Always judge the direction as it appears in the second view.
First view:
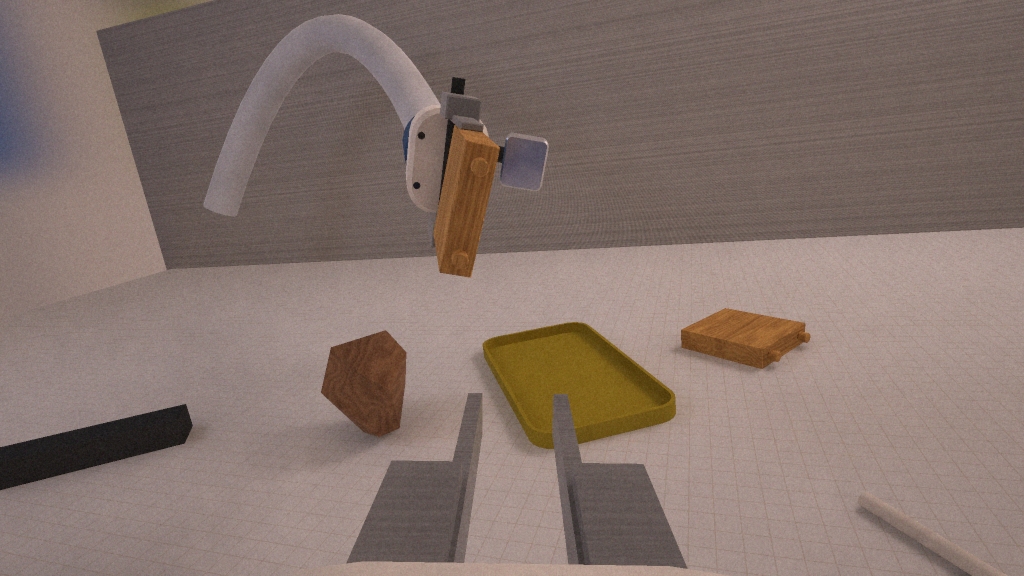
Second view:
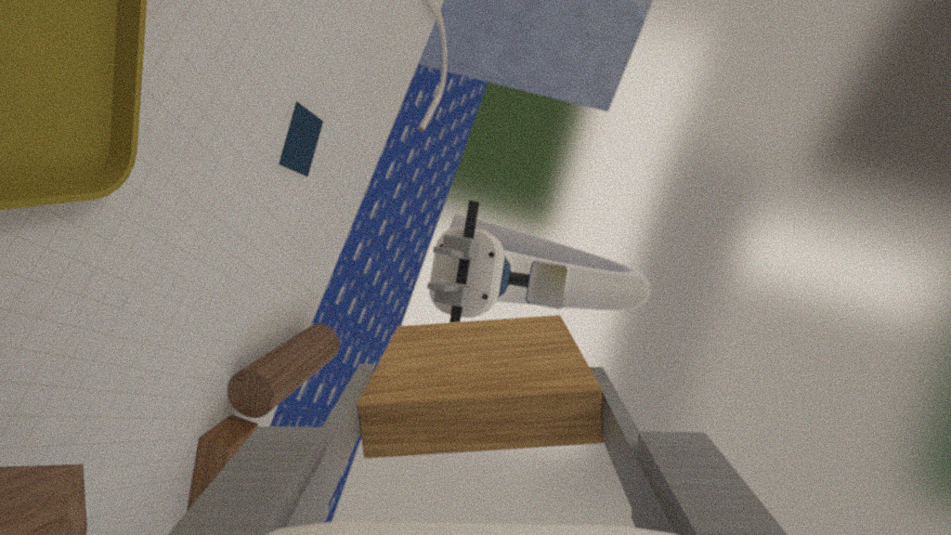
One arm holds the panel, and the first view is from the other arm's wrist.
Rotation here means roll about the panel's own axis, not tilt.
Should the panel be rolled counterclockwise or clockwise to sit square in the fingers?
Clockwise
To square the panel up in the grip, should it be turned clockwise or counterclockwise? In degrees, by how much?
Clockwise, 5 degrees
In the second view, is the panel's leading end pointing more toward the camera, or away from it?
Away
